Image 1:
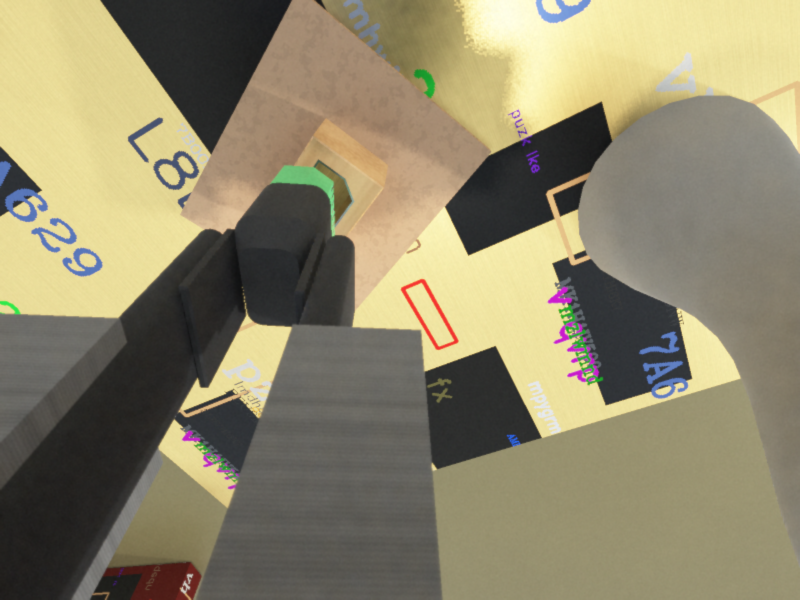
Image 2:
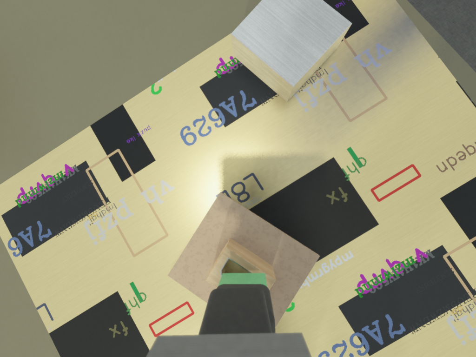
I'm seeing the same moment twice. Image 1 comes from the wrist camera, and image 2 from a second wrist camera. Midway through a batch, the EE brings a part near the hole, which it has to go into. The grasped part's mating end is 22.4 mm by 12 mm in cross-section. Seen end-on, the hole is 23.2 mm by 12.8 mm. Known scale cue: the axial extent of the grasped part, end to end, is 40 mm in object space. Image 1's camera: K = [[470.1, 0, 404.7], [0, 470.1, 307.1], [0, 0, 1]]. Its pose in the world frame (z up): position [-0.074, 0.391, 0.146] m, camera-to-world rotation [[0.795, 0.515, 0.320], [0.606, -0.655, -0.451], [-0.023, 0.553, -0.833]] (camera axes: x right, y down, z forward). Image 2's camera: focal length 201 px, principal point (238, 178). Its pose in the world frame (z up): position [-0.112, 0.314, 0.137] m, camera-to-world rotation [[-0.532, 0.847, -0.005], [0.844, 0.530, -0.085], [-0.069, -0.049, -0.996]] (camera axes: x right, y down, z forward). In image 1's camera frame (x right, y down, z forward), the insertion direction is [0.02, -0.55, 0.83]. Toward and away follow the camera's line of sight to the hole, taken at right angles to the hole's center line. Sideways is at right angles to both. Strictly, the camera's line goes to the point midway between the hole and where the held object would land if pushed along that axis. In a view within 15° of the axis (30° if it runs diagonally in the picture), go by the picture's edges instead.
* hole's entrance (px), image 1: (316, 209)
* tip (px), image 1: (311, 209)
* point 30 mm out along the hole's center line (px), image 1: (292, 260)
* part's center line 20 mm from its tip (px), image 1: (294, 242)
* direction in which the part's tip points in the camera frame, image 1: [0.02, -0.55, 0.83]
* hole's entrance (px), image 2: (240, 280)
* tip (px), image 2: (244, 284)
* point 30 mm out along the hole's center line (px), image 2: (235, 313)
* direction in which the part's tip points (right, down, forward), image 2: [0.07, 0.05, 1.00]
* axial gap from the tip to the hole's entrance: 5.7 mm
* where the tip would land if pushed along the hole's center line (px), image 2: (244, 279)
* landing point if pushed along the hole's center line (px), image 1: (315, 201)
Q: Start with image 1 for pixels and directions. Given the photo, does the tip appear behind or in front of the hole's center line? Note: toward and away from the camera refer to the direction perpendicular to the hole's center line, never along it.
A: in front
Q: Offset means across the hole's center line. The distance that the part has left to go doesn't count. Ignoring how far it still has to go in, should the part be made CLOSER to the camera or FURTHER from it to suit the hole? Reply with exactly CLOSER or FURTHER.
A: FURTHER
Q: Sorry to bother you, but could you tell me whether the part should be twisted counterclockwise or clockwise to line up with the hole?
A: Clockwise
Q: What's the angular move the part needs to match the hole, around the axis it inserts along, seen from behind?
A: 34.2 degrees clockwise
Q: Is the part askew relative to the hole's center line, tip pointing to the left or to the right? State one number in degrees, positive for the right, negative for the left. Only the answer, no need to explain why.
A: -0.1
